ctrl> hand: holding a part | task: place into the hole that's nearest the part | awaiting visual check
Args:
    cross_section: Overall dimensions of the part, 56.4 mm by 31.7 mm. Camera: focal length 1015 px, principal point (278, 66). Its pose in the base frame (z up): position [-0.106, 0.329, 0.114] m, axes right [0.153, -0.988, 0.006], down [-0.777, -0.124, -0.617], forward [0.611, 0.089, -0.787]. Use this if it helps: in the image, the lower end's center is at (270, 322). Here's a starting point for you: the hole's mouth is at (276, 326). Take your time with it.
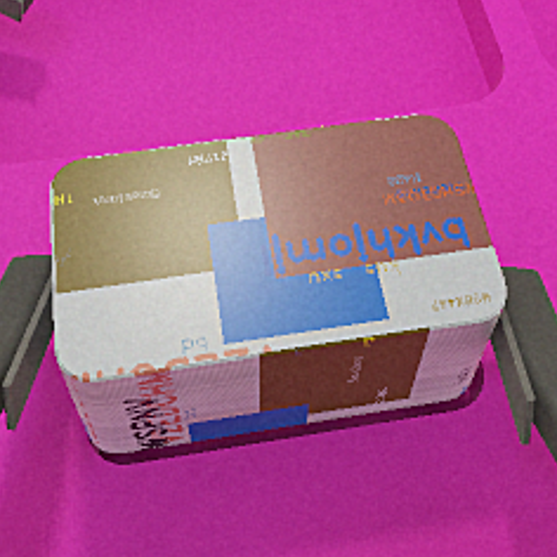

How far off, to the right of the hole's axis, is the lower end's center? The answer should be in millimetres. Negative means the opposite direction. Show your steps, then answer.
Lower end at (270, 322), hole at (276, 326)
Gap along the axis ≈ 0.9 mm
Pushed straight in, it lands at (270, 325)
Its miss has a component of 6.3 px to the left
Scale that way ≈ 6.59 px/mm
Offset = 6.3 / 6.59 = 1.0 mm
Final answer: -1.0

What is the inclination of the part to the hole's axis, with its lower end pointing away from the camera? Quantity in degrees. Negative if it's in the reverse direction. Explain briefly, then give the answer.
Lower end at (270, 322)
20 mm back along its center line: (270, 261)
If it were straight, that would be at (270, 261)
The difference has a component of 0.5 px nearer to the camera
At about 6.67 px/mm, that's 0.5 / 6.67 = 0.1 mm
Its upper end leans asin(0.1 / 20) = 0° that way
Final answer: 0

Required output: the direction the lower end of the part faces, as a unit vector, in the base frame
[0.00, 0.00, -1.00]

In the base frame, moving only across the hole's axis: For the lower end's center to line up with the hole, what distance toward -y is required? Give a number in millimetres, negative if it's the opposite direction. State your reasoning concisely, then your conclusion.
Move to the right ≈ 1.0 mm, along [0.15, -0.99, 0.00]
Move further from the camera ≈ -0.2 mm, along [0.99, 0.15, 0.00]
y: 1.0 × -0.99 + -0.2 × 0.15 = -1.0 mm
Final answer: 1.0

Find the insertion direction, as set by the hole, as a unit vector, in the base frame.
[0.00, 0.00, -1.00]

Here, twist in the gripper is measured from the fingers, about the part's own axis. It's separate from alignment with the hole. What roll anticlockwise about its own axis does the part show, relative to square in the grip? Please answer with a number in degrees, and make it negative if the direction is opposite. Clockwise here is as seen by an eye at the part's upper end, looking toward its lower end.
11

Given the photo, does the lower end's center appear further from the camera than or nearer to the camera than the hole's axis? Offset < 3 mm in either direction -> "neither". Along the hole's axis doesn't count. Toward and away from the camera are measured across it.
neither
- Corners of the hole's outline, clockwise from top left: (78, 255), (434, 204), (494, 404), (88, 471)
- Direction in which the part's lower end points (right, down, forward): [-0.01, 0.61, 0.79]
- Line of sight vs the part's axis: 24°
